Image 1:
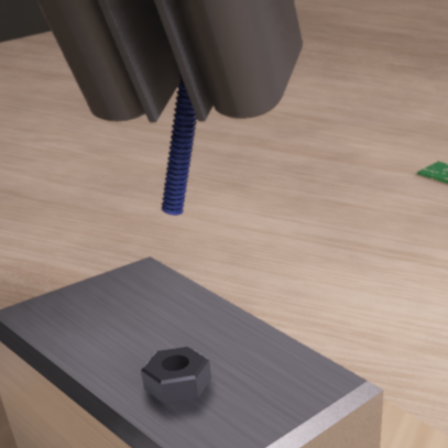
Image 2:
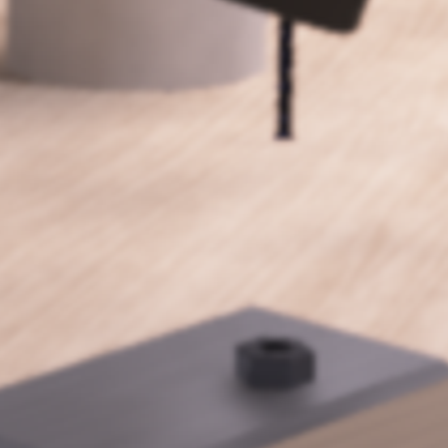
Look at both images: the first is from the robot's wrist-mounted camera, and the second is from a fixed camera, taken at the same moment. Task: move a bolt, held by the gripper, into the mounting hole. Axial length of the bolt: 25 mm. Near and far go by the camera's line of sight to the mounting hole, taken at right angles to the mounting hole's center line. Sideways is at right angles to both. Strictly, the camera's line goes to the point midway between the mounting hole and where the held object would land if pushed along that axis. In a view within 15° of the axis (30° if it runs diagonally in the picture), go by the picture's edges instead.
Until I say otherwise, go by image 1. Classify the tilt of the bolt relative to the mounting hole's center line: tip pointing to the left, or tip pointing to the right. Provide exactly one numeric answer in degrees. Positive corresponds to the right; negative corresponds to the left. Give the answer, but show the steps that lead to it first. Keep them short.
Tip at (172, 211)
10 mm back along its center line: (181, 142)
If it were straight, that would be at (162, 139)
The difference has a component of 18.4 px to the right
At about 8.13 px/mm, that's 18.4 / 8.13 = 2.3 mm
Its top leans asin(2.3 / 10) = 13° that way, so its tip points to the left
Final answer: -13
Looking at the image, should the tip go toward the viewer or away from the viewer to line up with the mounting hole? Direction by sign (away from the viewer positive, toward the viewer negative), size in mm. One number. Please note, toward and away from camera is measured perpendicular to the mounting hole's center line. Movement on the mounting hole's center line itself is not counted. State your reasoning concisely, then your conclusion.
Image 1: tip at (172, 211), mounting hole at (175, 362)
Image 2: tip at (284, 140), mounting hole at (275, 347)
Let g be the gap along the axis, d the offset away from image 1's camera, and s the offset to the right in image 1
s ≈ 2.4 mm
In image 1 it looks 20.9 mm out along the axis: 0.82 g + 0.58 d - 0.01 s = 20.9
In image 2 it looks 0.1 mm across the axis (right is positive): -0.94 d - 0.34 s = 0.1
Solving: g = 26.2 mm, d = -1.0 mm
Final answer: 1.0
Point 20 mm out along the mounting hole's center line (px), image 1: (158, 250)
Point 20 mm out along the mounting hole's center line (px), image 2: (281, 194)
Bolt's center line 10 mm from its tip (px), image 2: (285, 60)
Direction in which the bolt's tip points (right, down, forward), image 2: [-0.01, 1.00, 0.06]
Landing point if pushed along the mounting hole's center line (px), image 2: (276, 340)
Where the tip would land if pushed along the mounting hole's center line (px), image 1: (191, 364)
